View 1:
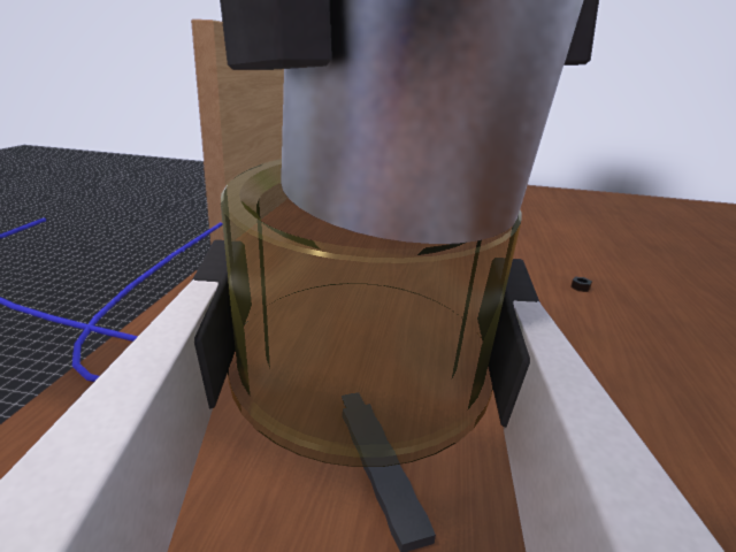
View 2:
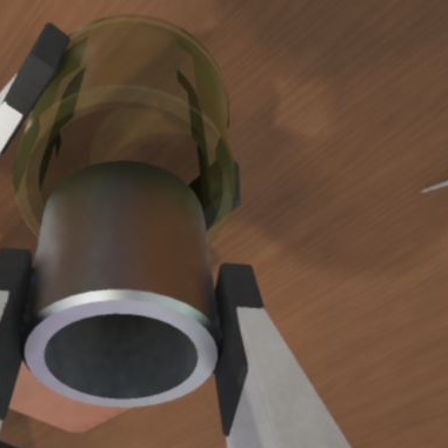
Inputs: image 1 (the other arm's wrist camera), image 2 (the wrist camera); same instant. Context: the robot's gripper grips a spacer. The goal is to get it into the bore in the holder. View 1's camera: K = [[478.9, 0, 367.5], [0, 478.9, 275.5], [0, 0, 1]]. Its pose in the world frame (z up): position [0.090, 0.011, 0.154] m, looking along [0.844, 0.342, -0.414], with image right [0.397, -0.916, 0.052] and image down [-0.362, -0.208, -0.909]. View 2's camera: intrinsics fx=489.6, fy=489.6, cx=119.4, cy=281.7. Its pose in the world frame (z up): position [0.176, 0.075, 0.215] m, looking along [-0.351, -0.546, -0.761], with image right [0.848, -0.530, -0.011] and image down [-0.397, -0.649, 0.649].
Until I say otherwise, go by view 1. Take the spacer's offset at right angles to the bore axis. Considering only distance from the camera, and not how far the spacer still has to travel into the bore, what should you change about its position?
Move it farther from the camera
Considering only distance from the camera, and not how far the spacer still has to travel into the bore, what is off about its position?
It is too close to the camera
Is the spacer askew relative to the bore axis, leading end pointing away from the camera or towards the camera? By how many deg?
away, 1°
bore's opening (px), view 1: (372, 191)
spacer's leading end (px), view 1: (399, 189)
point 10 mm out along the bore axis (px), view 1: (376, 117)
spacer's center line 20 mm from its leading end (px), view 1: (428, 12)
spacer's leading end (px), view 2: (123, 228)
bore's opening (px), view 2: (123, 196)
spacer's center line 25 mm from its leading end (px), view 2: (121, 337)
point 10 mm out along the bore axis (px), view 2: (120, 230)
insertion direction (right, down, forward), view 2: [0.06, -0.70, 0.71]
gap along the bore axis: 0.0022 m
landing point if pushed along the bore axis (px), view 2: (124, 221)
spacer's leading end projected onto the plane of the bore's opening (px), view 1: (398, 205)
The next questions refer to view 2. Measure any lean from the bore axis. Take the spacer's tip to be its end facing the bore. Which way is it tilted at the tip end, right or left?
left
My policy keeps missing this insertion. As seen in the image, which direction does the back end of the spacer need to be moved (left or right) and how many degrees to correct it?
Left, 2 degrees
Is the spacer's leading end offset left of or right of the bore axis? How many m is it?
right, 0.0005 m
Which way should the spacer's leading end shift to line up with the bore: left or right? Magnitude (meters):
left, 0.0005 m
